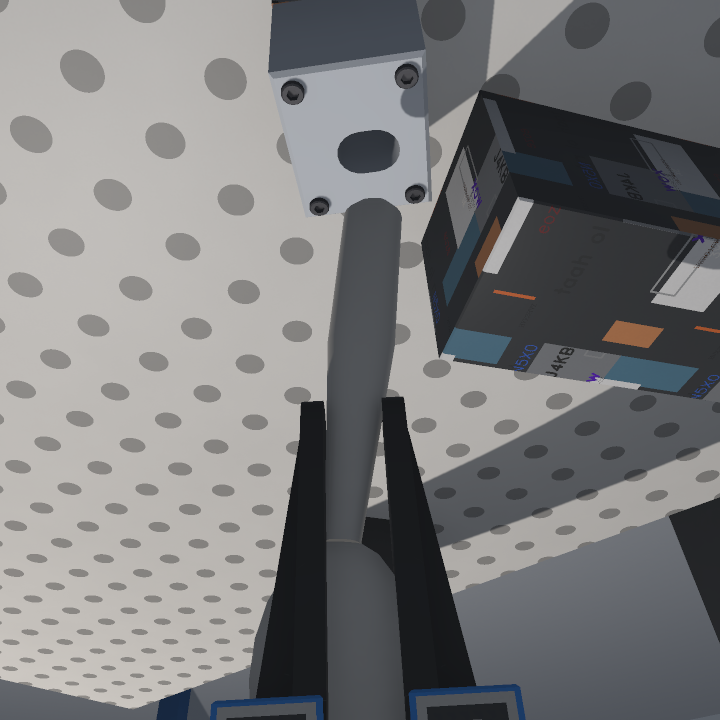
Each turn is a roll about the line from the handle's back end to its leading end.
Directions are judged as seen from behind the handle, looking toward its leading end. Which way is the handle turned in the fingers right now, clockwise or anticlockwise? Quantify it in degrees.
5° anticlockwise

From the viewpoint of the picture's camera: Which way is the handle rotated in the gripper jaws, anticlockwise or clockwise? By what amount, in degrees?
5° anticlockwise
